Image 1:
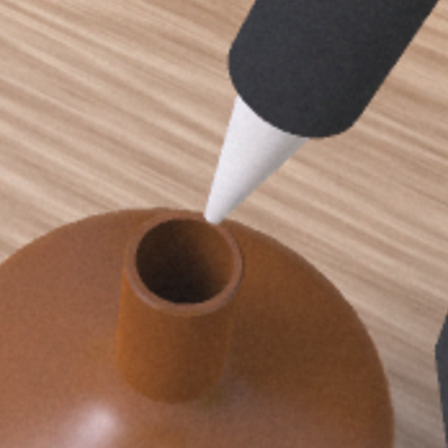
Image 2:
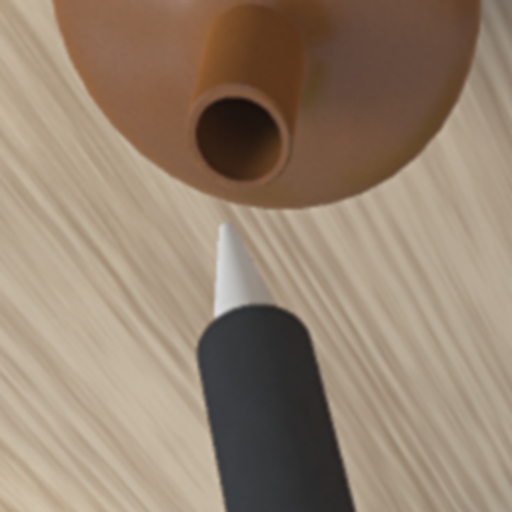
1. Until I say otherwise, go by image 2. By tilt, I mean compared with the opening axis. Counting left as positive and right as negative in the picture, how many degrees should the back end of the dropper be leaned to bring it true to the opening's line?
14°
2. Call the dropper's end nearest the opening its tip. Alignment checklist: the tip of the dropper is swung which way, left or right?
left
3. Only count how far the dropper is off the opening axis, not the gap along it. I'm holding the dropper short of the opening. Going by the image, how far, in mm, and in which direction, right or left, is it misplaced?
0.7 mm, right
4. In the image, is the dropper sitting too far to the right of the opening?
Yes
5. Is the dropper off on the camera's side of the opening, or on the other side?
the other side
